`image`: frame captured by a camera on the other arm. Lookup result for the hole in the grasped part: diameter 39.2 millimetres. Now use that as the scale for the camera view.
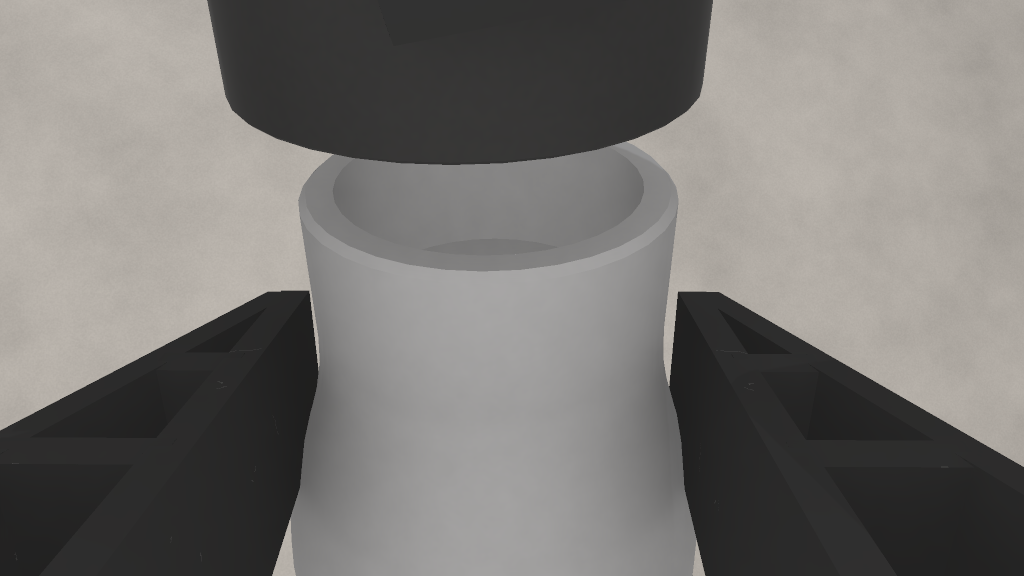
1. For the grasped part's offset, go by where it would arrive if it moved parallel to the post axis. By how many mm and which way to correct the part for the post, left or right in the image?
1.9 mm right
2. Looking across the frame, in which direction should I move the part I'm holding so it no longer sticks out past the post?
To the right.
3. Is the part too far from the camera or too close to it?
Too close to the camera, by 2.2 mm.
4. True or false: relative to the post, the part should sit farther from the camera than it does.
True
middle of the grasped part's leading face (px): (466, 73)
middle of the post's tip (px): (489, 179)
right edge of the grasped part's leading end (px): (695, 70)
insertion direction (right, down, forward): [0.00, 0.85, 0.53]
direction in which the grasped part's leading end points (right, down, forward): [0.00, 0.85, 0.53]
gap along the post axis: 11.5 mm
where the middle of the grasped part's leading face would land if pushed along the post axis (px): (470, 189)
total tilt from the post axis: 0 deg
